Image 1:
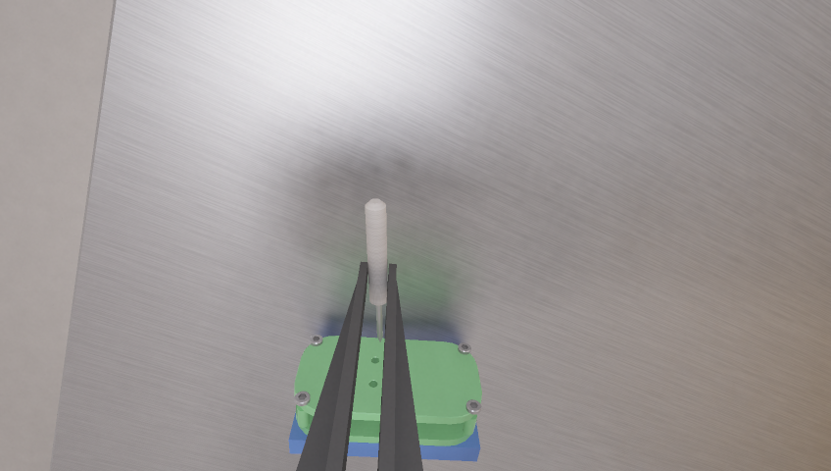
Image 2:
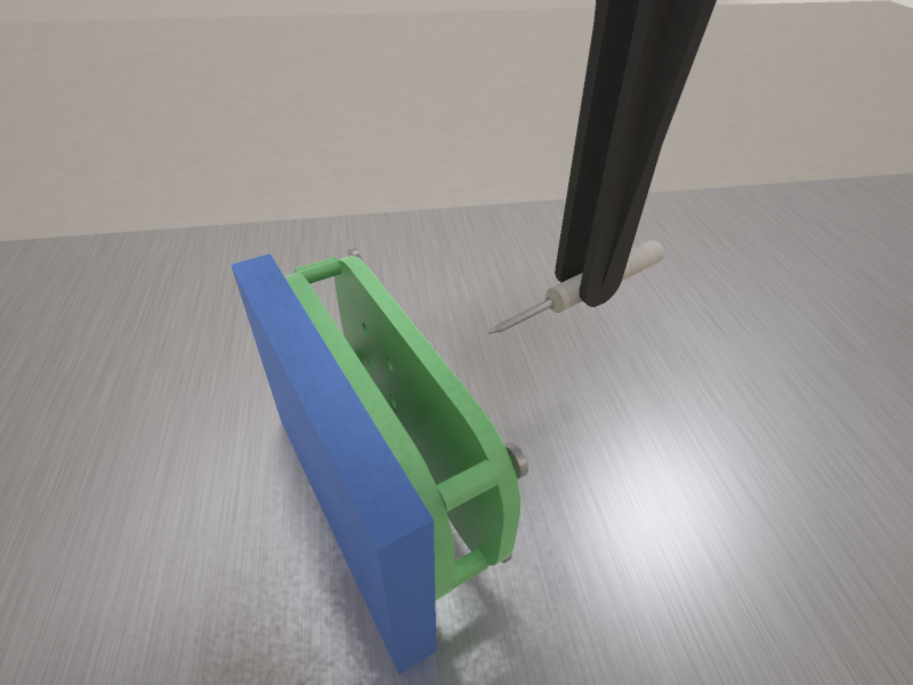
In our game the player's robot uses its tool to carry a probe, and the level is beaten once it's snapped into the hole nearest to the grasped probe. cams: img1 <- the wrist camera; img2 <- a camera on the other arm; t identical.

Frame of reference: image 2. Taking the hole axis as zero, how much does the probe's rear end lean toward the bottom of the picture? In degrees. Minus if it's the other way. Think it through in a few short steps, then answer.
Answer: Tip at (488,333)
50 mm back along its center line: (616,269)
If it were straight, that would be at (625,278)
The difference has a component of 10.8 px toward the top of the picture
At about 3.25 px/mm, that's 10.8 / 3.25 = 3.3 mm
Its rear end leans asin(3.3 / 50) = 4° that way, so its tip points toward the bottom of the picture
Answer: -4

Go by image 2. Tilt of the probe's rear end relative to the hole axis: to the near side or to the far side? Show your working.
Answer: Tip at (488,333)
50 mm back along its center line: (616,269)
If it were straight, that would be at (625,278)
The difference has a component of 4.6 px to the far side
At about 2.21 px/mm, that's 4.6 / 2.21 = 2.1 mm
Its rear end leans asin(2.1 / 50) = 2° that way, so its tip points to the near side
Answer: Far side
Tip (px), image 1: (380,342)
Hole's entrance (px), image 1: (373,383)
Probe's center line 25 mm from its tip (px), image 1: (378,297)
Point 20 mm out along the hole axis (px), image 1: (375,352)
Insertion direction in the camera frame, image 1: [-0.09, 0.86, 0.51]
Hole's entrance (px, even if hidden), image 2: (404,357)
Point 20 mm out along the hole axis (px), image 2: (471,330)
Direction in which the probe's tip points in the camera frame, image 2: [-0.82, 0.40, -0.42]
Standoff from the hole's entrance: 24.5 mm
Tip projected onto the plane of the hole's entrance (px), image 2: (408,365)
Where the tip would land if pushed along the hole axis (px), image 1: (377,381)

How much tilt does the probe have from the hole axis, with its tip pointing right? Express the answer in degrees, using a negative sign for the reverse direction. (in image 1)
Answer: 4

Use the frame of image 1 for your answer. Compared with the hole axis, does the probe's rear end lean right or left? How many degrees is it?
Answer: Left, 4°
